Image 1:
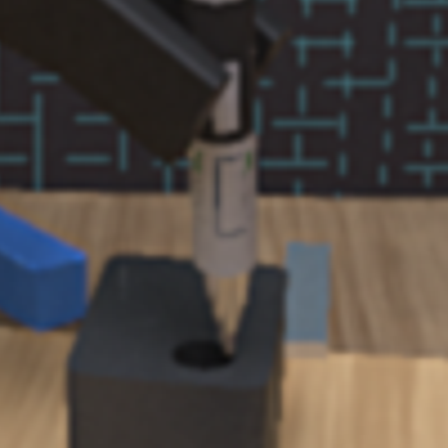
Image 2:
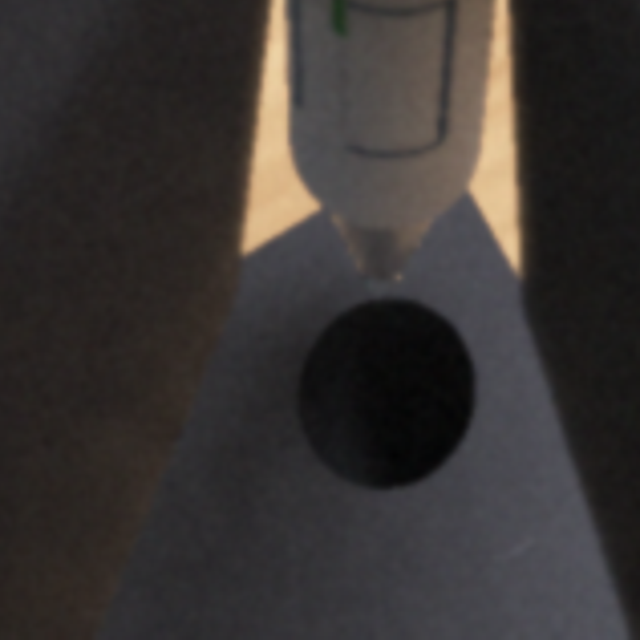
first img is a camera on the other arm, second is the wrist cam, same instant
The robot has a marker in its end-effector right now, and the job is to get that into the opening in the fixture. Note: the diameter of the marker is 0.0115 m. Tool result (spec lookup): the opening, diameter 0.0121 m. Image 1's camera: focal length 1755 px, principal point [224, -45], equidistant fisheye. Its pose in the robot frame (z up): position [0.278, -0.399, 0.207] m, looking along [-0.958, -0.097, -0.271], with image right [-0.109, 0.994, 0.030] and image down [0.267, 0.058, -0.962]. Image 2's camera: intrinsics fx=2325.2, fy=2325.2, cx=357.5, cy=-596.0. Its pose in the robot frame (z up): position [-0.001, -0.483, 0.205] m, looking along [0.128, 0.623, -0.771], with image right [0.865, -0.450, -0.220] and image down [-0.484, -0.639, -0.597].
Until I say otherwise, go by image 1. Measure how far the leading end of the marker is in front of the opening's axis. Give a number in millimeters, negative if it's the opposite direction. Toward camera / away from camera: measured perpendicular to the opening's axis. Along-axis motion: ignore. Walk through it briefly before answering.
Image 1: lower end at [228, 351], opening at [203, 355]
Image 2: lower end at [379, 290], opening at [386, 391]
Let g be the gap along the axis, d the offset away from image 1's camera, and s the offset to the right in image 1
s ≈ 4.7 mm
In image 1 it looks 0.9 mm out along the axis: 0.88 g + 0.48 d = 0.9
In image 2 it looks 3.6 mm across the axis (right is positive): -1.0 d + 0.09 s = 3.6
Solving: g = 2.8 mm, d = -3.2 mm
Answer: 3.2
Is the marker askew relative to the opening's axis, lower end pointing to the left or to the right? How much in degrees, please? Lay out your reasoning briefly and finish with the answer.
Lower end at [228, 351]
50 mm back along its center line: [222, 132]
If it were straight, that would be at [237, 99]
The difference has a component of 14.5 px to the left
At about 5.83 px/mm, that's 14.5 / 5.83 = 2.5 mm
Its top leans asin(2.5 / 50) = 3° that way, so its lower end points to the right
Answer: 3 degrees right
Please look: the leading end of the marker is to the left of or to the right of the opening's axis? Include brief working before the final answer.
Lower end at [228, 351], opening at [203, 355]
Gap along the axis ≈ 2.8 mm
Pushed straight in, it lands at [228, 364]
Its miss has a component of 25.0 px to the right
Scale that way ≈ 5.36 px/mm
Offset = 25.0 / 5.36 = 4.7 mm
Answer: right
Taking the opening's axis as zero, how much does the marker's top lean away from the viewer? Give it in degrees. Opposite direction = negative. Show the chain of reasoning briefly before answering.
If it were straight, the marker would be seen about 61° from end-on
It's seen about 48° from end-on
Its top leans 61 - 48 = 13° toward the viewer, so its lower end points away from the viewer
Answer: -13
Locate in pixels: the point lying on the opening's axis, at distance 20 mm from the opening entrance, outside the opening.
[206, 259]
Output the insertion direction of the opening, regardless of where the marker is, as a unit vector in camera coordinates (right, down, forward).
[-0.03, 0.96, 0.27]
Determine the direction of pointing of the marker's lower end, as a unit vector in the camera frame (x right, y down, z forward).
[0.02, 0.87, 0.49]
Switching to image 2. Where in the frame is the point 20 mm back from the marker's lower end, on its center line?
[384, 156]
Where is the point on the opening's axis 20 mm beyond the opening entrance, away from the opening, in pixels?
[315, 300]
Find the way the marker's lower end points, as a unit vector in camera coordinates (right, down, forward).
[-0.01, 0.68, 0.73]
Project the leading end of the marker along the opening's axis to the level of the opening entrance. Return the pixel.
[388, 302]
